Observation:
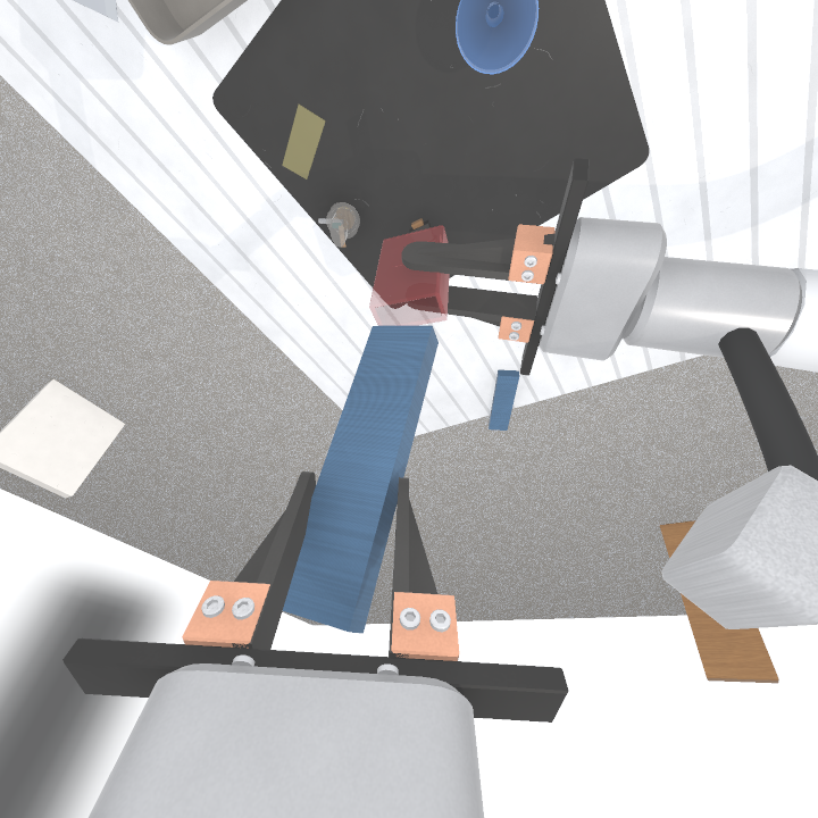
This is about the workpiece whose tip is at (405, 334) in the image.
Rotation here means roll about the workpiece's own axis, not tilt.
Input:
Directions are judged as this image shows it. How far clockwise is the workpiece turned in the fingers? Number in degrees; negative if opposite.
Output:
-20

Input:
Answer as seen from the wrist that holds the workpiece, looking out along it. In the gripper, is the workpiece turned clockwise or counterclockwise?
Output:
Counterclockwise

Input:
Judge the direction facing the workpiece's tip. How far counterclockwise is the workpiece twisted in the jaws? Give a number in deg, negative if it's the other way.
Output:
-20

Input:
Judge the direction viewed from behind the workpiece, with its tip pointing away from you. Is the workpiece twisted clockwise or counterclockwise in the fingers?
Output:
Counterclockwise
